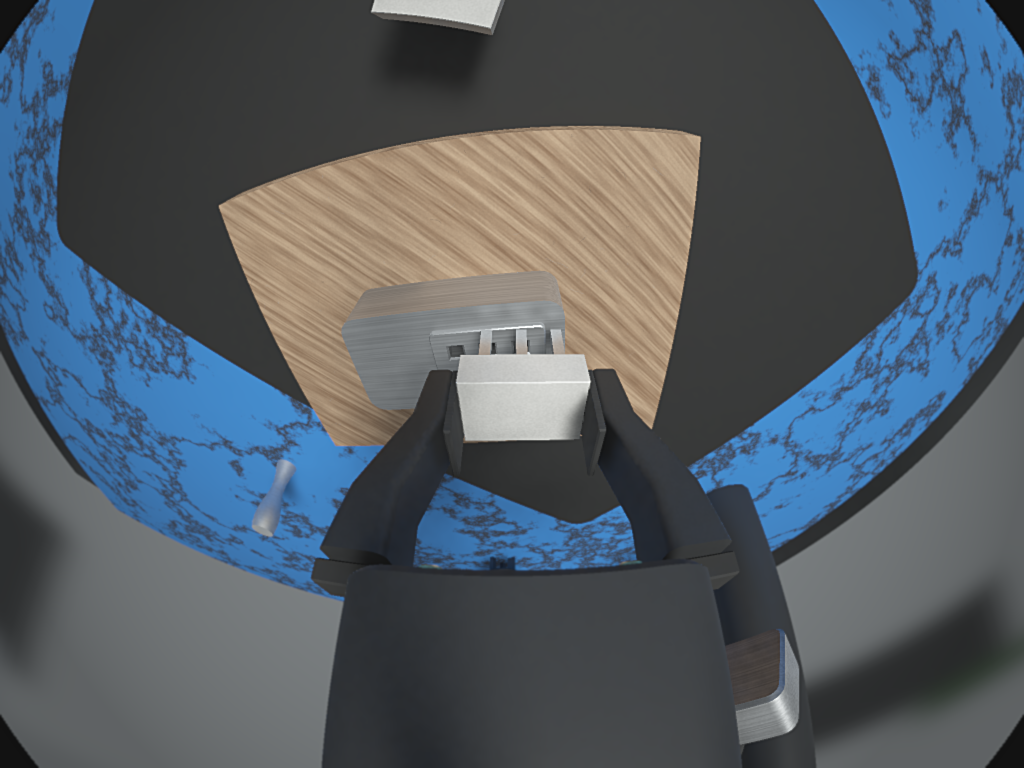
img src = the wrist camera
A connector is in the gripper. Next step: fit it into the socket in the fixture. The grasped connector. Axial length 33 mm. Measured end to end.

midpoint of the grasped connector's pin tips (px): (520, 347)
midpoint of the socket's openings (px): (490, 362)
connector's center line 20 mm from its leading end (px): (522, 385)
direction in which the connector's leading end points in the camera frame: [0.00, -0.67, 0.74]
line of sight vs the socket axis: 39 degrees
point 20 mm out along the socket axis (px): (488, 400)
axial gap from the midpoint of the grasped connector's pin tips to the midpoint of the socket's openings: 1 mm
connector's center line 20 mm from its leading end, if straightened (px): (522, 385)
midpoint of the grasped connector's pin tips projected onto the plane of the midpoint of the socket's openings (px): (520, 344)
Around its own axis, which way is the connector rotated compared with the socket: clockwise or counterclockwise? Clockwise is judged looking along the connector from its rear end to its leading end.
clockwise
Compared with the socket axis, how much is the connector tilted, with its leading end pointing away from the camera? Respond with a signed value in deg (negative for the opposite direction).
0
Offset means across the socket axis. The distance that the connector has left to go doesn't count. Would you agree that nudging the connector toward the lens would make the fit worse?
Yes
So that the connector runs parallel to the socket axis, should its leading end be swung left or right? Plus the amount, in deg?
0 degrees
